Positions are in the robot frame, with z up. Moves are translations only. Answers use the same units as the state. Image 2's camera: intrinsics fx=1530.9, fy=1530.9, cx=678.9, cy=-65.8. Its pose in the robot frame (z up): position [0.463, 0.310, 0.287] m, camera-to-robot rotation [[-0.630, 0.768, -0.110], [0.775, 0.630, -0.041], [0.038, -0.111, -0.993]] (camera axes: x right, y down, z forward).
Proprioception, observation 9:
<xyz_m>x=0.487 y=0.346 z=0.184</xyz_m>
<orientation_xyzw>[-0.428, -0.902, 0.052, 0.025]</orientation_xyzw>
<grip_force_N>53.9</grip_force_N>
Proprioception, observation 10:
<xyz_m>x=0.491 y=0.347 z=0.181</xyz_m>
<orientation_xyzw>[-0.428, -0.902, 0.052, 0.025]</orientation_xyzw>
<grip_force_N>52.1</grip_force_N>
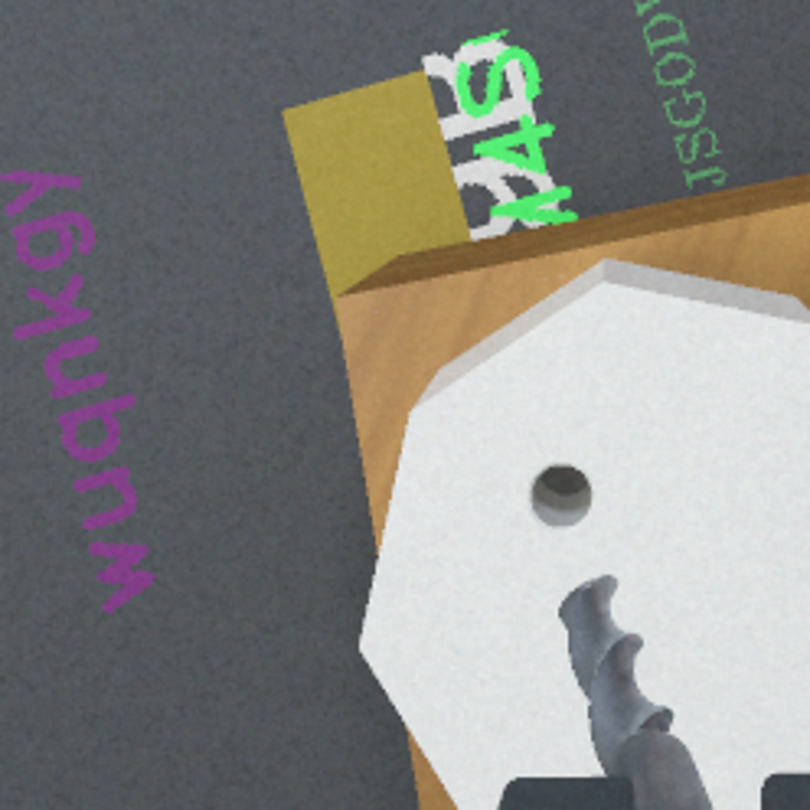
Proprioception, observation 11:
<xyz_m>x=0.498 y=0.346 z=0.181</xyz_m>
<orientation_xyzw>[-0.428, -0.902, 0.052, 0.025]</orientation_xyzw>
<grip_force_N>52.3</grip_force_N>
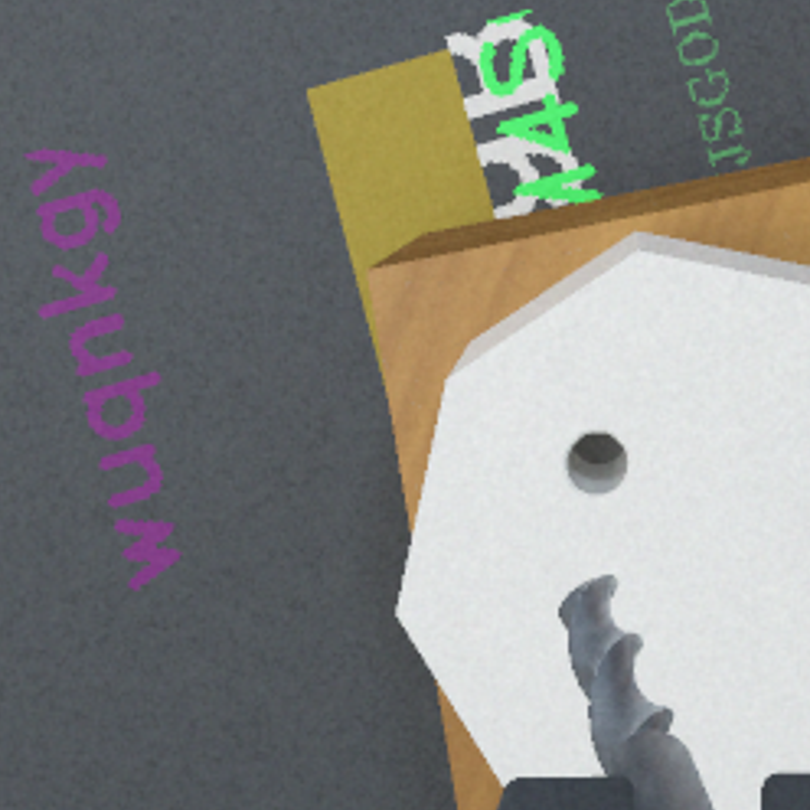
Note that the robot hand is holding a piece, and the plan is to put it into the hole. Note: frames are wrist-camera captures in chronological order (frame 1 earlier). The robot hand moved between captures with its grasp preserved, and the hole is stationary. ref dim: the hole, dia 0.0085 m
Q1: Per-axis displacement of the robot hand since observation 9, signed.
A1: x=0.011 y=0.000 z=-0.003

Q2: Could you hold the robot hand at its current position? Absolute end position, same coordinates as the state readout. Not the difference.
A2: x=0.498 y=0.346 z=0.181

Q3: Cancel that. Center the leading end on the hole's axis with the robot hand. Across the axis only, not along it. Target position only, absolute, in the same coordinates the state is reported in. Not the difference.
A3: x=0.498 y=0.346 z=0.181
